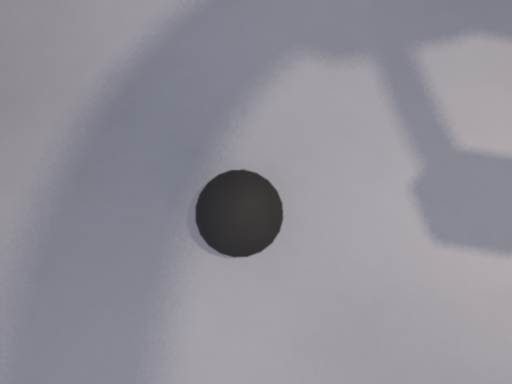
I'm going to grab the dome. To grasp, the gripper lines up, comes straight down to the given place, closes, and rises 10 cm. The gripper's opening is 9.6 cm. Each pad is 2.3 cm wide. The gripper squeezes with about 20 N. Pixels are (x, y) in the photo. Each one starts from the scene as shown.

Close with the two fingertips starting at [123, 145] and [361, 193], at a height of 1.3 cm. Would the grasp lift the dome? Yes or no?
No

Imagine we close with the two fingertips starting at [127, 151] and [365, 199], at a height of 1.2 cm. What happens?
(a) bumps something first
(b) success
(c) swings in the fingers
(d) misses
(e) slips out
e
